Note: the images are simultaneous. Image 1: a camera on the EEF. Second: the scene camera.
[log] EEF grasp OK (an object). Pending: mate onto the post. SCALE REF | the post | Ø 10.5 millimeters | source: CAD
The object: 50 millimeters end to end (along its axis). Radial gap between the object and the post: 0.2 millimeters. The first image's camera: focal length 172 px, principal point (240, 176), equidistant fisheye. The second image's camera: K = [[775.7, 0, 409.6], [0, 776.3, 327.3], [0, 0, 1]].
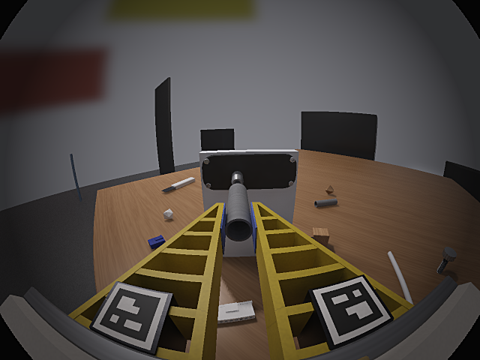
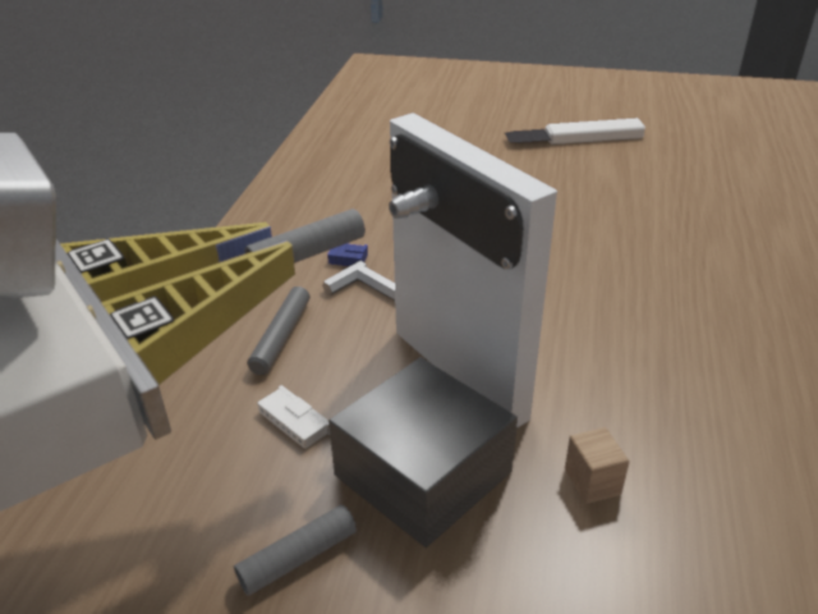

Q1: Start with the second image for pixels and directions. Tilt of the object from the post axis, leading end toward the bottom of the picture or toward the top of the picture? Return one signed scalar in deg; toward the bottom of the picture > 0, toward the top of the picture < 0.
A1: 0
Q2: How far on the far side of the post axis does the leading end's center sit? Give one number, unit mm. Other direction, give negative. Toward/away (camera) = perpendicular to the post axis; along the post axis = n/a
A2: 0.0
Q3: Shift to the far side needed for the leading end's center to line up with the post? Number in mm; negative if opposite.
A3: 0.0
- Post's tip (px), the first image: (237, 183)
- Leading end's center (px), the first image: (237, 191)
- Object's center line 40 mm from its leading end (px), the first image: (238, 219)
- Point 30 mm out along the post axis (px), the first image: (237, 197)
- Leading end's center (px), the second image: (357, 223)
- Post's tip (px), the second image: (393, 210)
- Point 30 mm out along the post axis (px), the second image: (335, 231)
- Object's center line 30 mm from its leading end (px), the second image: (295, 245)
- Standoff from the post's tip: 19.0 mm
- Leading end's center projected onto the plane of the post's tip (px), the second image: (393, 210)
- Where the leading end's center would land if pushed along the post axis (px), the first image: (237, 183)
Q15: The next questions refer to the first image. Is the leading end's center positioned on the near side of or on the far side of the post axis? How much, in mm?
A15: 0.0 mm
